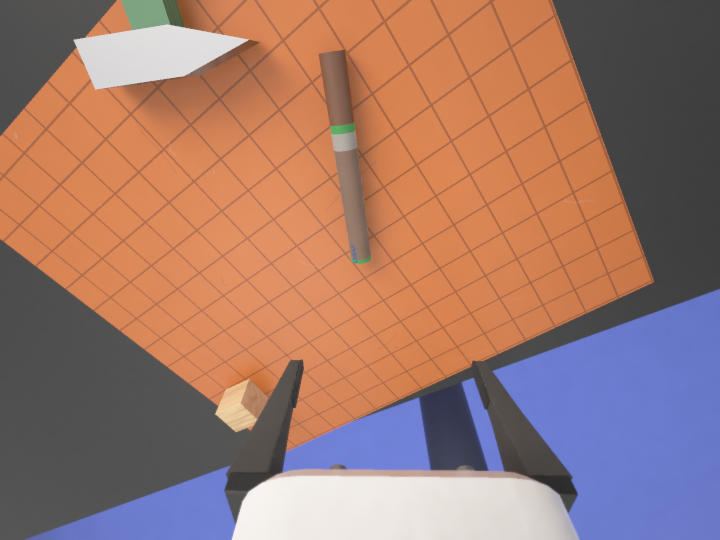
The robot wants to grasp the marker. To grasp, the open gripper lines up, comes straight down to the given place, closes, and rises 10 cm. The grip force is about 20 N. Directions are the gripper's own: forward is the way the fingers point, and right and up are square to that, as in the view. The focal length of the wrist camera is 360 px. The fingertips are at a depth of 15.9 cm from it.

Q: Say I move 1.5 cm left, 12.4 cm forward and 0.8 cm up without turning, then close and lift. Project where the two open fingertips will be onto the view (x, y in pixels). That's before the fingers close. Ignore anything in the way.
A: [306, 233] and [408, 233]

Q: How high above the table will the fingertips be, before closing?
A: 1.6 cm

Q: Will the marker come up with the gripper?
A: No.
